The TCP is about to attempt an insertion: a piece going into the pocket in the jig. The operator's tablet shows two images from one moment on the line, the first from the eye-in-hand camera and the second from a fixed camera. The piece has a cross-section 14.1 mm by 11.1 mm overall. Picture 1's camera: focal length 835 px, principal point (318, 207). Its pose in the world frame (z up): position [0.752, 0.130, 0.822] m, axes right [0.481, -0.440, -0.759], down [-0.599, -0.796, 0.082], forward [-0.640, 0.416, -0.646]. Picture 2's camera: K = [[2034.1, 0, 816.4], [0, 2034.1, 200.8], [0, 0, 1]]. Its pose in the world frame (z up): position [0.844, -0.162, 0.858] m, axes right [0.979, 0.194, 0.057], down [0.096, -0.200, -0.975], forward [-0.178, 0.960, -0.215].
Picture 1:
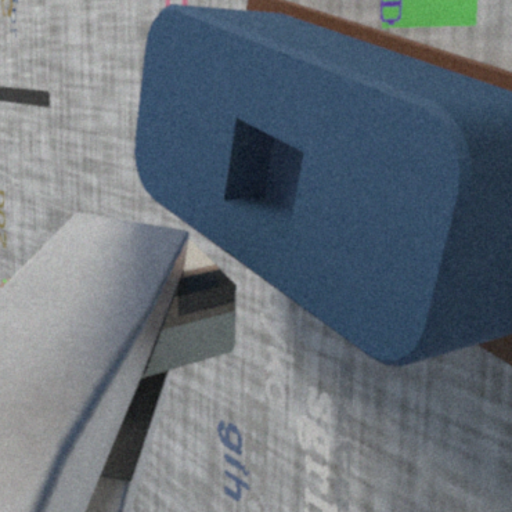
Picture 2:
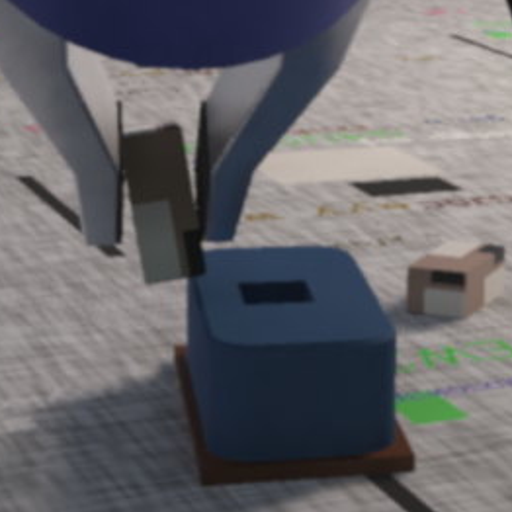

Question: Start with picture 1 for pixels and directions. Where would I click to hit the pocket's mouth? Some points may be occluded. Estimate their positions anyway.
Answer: (261, 177)

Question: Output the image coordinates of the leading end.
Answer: (215, 293)

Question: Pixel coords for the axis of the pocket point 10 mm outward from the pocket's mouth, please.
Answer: (200, 182)

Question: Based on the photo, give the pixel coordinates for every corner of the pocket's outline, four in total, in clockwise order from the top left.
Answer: (236, 117), (303, 152), (287, 241), (223, 200)

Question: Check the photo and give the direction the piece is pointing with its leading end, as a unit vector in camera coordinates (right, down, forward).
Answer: [0.85, -0.17, 0.50]

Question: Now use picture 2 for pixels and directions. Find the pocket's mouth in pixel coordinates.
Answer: (275, 292)

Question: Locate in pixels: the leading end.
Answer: (174, 275)

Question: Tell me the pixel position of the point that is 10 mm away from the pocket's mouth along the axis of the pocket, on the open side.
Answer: (275, 241)

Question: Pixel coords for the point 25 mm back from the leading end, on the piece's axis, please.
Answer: (151, 143)

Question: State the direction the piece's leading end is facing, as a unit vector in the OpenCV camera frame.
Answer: [0.12, 0.98, 0.15]

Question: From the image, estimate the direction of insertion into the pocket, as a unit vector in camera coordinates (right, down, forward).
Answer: [-0.06, 0.97, 0.21]

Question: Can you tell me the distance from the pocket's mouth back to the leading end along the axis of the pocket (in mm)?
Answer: 4 mm

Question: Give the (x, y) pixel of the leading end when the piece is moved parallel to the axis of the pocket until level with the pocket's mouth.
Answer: (174, 294)

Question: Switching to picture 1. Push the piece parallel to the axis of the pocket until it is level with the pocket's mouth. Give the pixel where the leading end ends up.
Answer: (236, 290)

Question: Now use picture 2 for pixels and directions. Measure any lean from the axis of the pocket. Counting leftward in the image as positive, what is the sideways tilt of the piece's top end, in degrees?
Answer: 9°

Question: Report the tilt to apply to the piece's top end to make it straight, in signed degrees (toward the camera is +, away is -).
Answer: +6°
